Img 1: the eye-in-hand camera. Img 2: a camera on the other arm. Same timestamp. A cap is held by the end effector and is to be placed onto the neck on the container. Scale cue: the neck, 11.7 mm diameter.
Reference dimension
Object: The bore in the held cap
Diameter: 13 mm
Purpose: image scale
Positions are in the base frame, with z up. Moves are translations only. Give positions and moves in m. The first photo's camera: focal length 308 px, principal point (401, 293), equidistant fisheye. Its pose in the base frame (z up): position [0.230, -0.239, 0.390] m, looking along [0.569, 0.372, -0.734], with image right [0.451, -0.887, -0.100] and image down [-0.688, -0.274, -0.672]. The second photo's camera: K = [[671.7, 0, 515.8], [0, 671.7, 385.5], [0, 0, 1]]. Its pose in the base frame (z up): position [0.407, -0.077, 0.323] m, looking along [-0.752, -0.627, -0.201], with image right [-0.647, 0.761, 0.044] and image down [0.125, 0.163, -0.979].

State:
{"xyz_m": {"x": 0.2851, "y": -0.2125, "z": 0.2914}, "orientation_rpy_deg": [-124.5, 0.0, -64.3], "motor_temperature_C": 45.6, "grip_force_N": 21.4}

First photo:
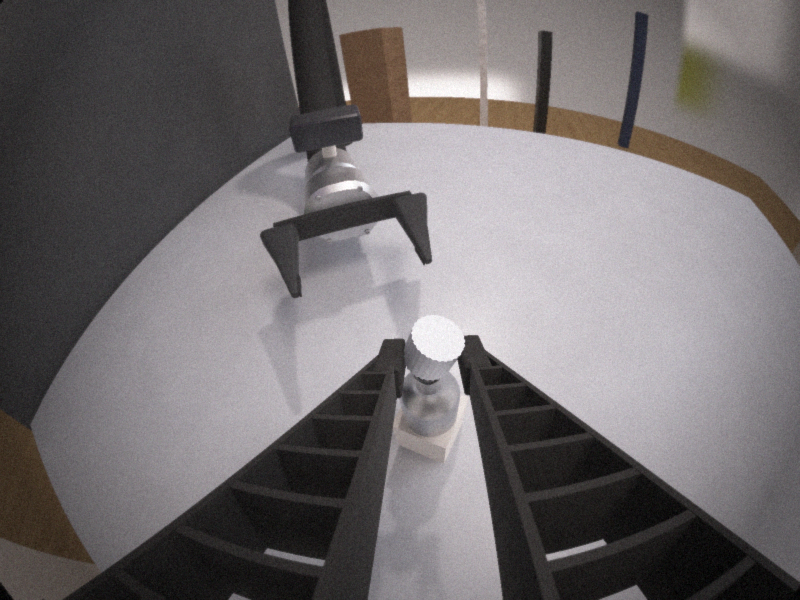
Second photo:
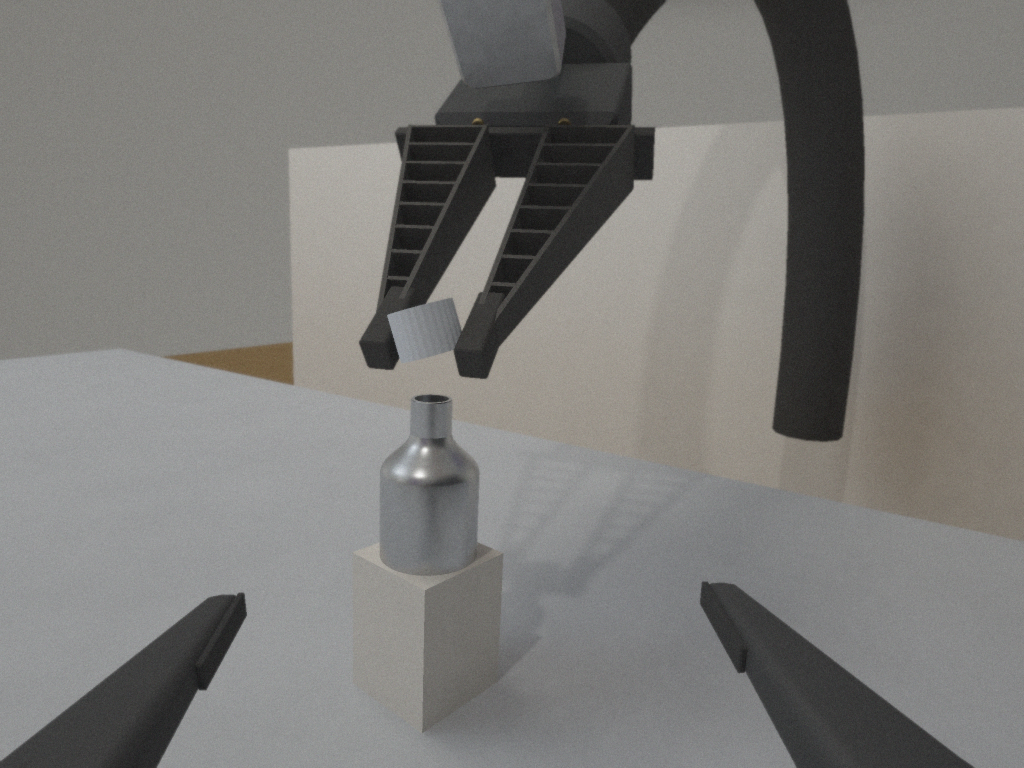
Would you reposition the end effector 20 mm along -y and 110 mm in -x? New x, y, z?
{"x": 0.1751, "y": -0.2325, "z": 0.2914}
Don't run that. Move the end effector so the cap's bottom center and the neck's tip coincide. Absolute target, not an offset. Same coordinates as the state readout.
{"x": 0.2858, "y": -0.2122, "z": 0.2790}
